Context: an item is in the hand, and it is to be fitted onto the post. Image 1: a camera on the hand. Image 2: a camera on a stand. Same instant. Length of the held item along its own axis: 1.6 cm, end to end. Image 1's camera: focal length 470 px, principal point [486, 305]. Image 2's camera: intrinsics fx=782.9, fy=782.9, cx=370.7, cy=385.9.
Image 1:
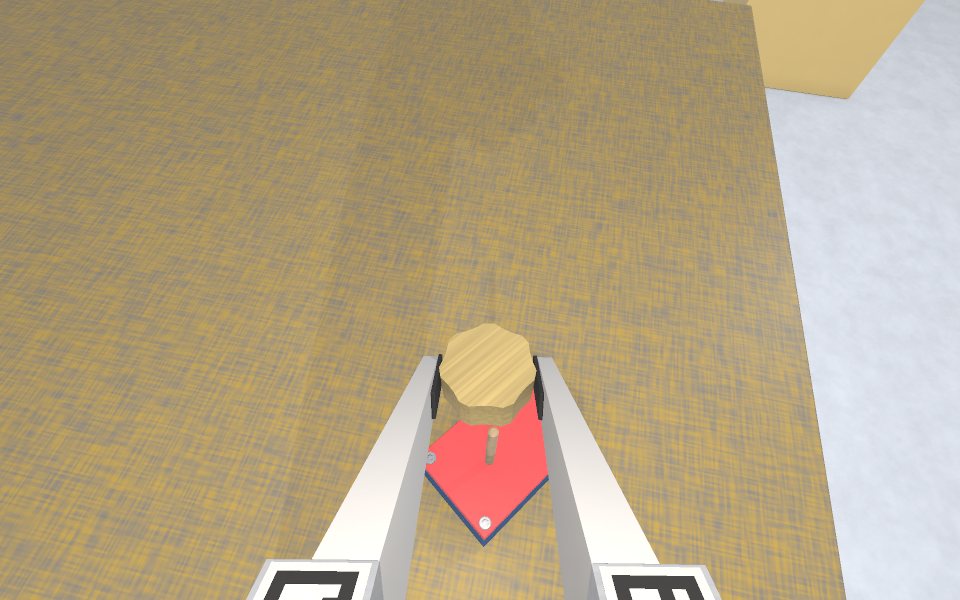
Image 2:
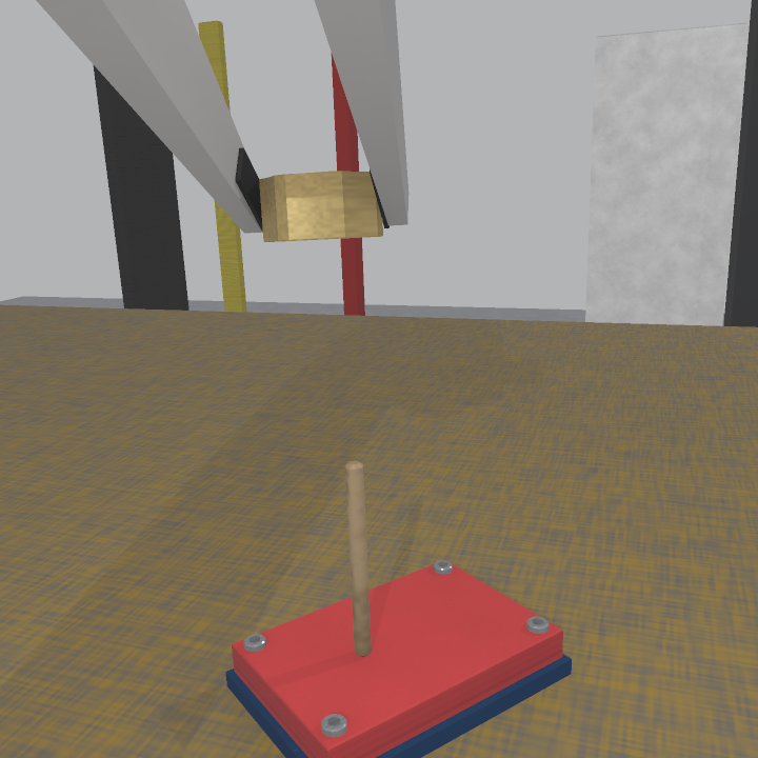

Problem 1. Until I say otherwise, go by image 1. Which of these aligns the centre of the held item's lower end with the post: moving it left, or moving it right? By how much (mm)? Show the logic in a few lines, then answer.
Lower end at [487, 385], post at [493, 431]
Gap along the axis ≈ 61.9 mm
Pushed straight on, it lands at [483, 433]
Its miss has a component of 9.3 px left
Scale that way ≈ 2.17 px/mm
Offset = 9.3 / 2.17 = 4.3 mm
Answer: right, 4.3 mm
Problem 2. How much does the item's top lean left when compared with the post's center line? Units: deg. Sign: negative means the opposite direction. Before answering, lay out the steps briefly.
Lower end at [487, 385]
10 mm back along its center line: [487, 372]
If it were straight, that would be at [488, 374]
The difference has a component of 1.0 px left
At about 3.03 px/mm, that's 1.0 / 3.03 = 0.3 mm
Its top leans asin(0.3 / 10) = 2° that way, so its lower end points right
Answer: 2
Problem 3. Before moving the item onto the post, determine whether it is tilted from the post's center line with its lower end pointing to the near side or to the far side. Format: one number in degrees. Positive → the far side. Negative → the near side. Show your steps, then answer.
If it were straight, the item would be seen about 21° from end-on
It's seen about 26° from end-on
Its top leans 26 - 21 = 5° to the far side, so its lower end points to the near side
Answer: -5
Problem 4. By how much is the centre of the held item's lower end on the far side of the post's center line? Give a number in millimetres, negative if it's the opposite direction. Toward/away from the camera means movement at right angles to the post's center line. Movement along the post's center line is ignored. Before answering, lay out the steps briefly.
Image 1: lower end at [487, 385], post at [493, 431]
Image 2: lower end at [324, 239], post at [353, 462]
Let g be the gap along the axis, d the offset away from image 1's camera, and s the offset to the right in image 1
s ≈ -4.3 mm
In image 1 it looks 14.9 mm out along the axis: 0.27 g + 0.96 d + 0.03 s = 14.9
In image 2 it looks 57.5 mm out along the axis: 0.93 g + 0.35 d - 0.11 s = 57.5
Solving: g = 62.0 mm, d = -1.8 mm
Answer: -1.8
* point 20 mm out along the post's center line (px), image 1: [495, 418]
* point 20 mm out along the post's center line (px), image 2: [350, 394]
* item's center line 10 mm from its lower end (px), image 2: [322, 199]
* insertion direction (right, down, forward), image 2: [0.04, 0.96, 0.27]
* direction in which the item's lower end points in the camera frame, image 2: [0.05, 0.98, 0.19]
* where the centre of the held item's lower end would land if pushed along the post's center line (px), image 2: [337, 464]
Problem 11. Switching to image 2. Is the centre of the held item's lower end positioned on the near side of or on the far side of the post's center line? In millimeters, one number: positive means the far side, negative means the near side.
-0.4
